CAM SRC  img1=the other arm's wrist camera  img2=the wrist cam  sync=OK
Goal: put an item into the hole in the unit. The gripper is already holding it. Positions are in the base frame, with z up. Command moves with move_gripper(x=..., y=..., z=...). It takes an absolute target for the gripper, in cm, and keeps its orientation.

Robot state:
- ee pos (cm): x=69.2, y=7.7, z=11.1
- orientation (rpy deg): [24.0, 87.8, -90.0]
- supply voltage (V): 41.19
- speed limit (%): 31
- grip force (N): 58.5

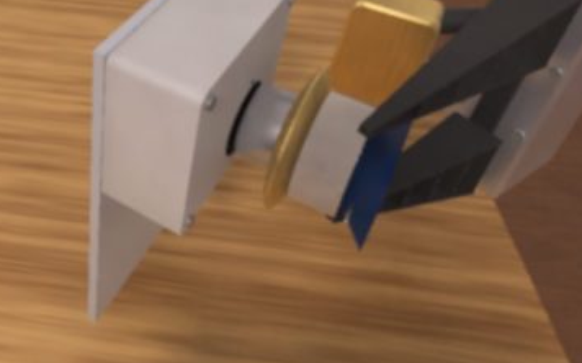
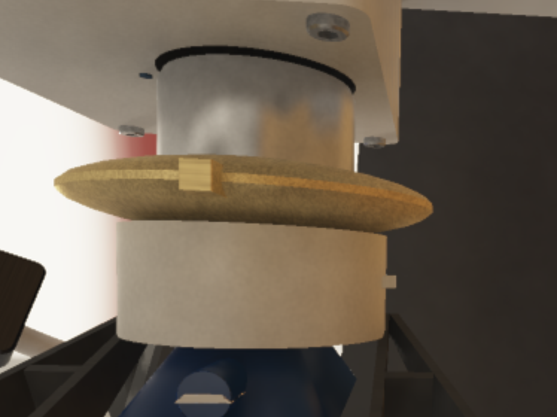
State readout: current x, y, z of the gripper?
x=69.2, y=7.7, z=11.1
